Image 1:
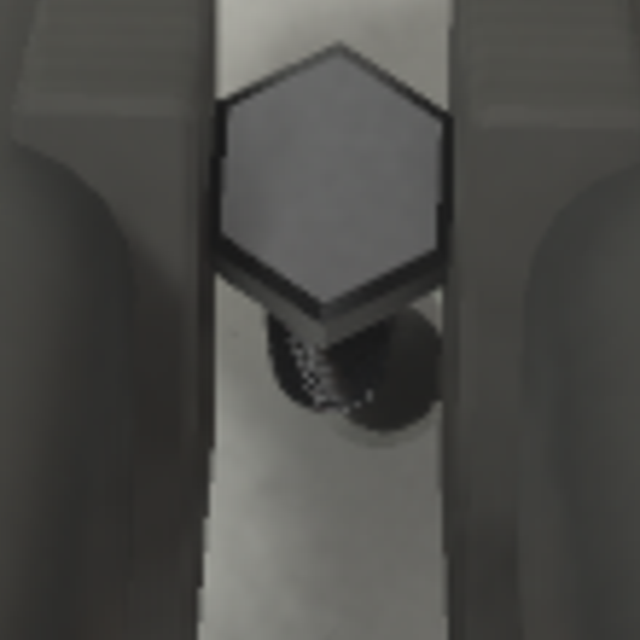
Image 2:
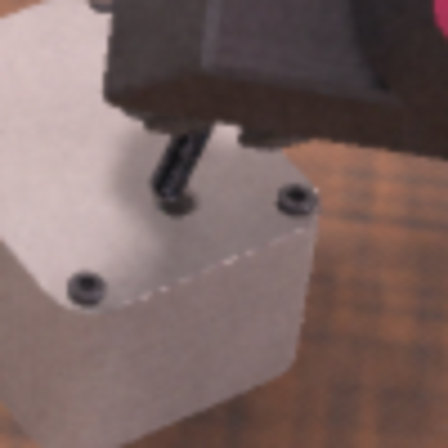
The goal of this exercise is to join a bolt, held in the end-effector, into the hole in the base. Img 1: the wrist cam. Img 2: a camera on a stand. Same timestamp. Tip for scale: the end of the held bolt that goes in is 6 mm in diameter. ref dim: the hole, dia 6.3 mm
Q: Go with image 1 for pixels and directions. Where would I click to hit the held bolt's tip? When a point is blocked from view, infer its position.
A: (328, 352)
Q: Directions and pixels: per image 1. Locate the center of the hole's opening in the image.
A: (381, 362)
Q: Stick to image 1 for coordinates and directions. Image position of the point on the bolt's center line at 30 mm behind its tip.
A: (330, 219)
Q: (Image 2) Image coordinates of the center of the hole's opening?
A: (176, 200)
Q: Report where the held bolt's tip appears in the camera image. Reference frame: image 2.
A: (165, 188)
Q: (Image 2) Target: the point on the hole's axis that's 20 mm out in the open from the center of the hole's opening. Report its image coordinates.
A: (188, 113)
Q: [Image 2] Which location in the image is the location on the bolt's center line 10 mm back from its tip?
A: (185, 146)
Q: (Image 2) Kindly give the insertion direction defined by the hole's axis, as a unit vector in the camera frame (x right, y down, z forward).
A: [-0.02, 0.68, 0.73]
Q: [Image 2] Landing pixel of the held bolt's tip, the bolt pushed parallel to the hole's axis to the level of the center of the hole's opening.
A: (164, 200)
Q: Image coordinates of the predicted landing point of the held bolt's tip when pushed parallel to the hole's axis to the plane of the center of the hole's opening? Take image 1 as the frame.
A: (341, 363)
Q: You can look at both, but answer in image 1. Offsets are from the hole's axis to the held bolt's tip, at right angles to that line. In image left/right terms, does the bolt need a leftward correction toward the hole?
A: No
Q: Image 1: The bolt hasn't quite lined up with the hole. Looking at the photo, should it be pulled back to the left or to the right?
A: It should be pulled back to the right.
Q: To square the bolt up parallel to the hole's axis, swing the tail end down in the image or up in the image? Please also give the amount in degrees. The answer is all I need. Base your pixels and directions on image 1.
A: up, 1°
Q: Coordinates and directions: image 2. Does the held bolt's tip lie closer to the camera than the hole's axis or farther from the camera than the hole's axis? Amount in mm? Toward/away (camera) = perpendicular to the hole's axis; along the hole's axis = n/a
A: closer, 0.4 mm
